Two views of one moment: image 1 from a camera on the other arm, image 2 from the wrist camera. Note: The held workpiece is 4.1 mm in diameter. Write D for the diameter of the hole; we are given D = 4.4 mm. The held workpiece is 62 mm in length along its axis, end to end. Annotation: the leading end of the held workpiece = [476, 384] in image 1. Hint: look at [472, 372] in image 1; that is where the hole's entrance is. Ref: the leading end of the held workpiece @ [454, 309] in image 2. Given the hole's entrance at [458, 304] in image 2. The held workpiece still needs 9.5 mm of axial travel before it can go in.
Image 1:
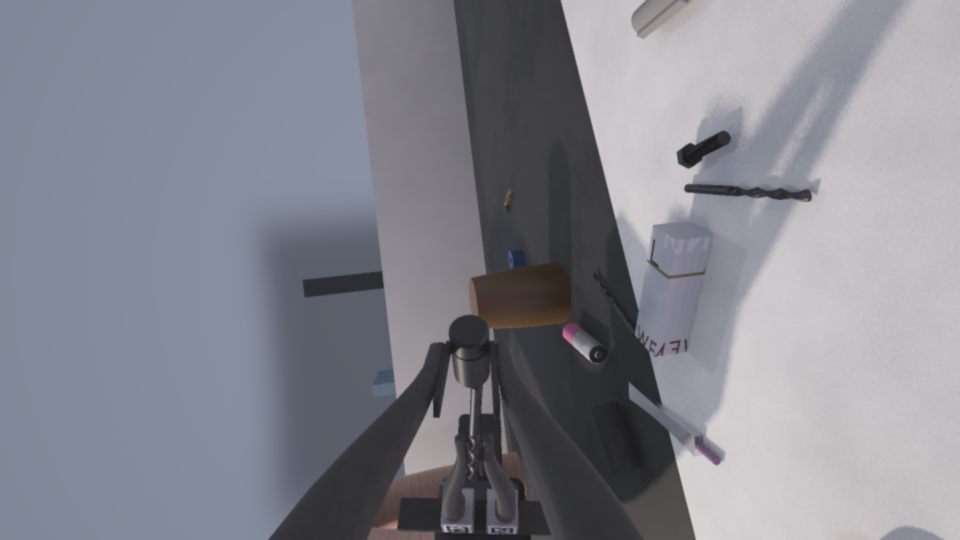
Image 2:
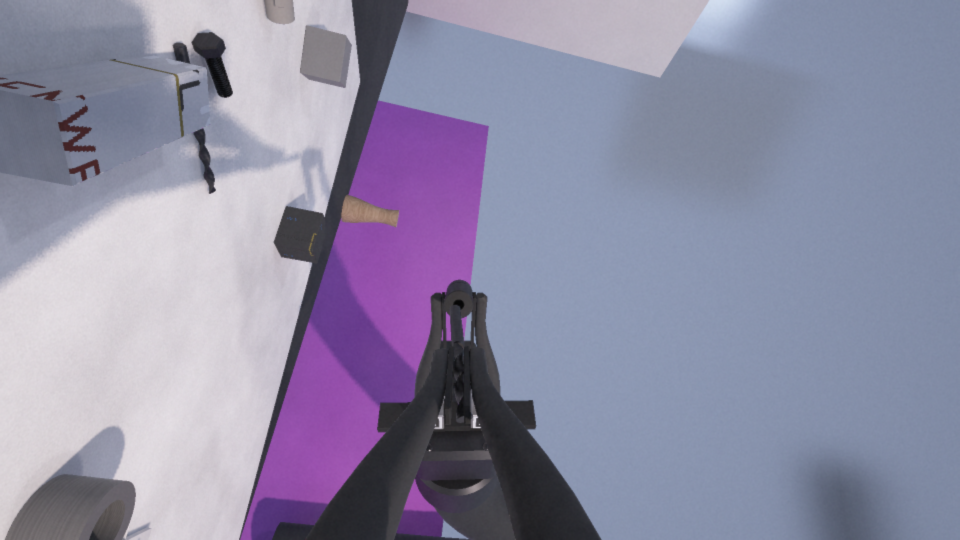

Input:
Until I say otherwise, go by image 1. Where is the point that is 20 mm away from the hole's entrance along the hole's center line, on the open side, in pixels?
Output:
[474, 400]
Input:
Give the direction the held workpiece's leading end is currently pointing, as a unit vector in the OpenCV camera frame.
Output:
[0.04, -0.79, -0.61]
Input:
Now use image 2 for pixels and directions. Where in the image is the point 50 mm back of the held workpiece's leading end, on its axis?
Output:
[462, 388]
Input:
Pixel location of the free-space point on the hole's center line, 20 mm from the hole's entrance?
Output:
[457, 318]
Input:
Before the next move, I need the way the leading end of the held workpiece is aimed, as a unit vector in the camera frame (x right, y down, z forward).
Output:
[-0.09, -0.34, 0.94]
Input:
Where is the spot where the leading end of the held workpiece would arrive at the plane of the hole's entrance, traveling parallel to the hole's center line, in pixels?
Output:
[455, 303]
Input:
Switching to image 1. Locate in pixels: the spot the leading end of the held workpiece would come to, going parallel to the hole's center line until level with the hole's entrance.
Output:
[476, 370]
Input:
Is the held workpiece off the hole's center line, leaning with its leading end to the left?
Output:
no
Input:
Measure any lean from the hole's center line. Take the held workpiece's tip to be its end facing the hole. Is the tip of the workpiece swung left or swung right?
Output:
It's swung right.
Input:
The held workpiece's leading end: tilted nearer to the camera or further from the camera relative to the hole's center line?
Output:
further
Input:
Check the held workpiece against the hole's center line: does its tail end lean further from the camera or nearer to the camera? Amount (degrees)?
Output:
nearer, 10 degrees
